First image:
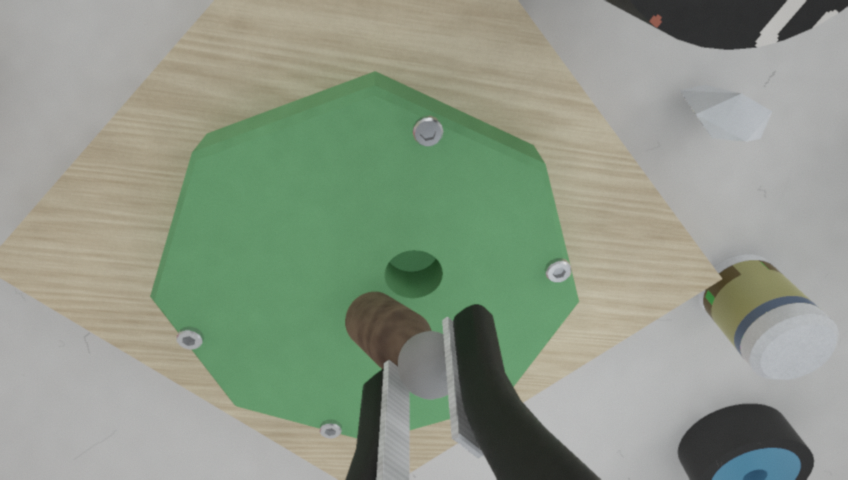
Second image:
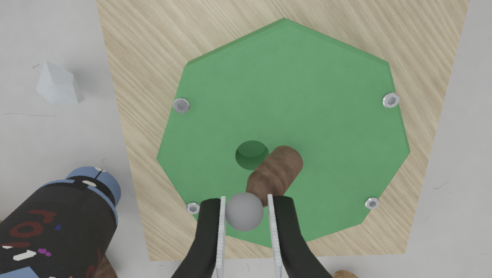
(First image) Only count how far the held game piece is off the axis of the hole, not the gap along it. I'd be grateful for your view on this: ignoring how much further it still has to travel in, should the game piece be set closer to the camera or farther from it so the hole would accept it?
closer
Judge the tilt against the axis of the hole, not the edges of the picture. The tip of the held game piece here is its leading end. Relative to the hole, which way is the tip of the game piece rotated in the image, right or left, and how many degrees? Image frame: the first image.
Left, 20 degrees
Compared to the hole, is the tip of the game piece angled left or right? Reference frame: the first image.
Left.
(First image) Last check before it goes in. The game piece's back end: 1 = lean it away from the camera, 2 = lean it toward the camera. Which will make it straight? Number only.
1
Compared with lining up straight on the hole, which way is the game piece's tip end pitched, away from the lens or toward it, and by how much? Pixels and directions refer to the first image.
Away from the lens, 24°
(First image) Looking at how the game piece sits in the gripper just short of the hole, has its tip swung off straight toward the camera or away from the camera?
Its tip has swung 24° away from the camera.
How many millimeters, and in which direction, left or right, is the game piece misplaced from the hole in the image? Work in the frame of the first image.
11.0 mm, left
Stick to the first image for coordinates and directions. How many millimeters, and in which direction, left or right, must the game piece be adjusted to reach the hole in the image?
11.0 mm, right
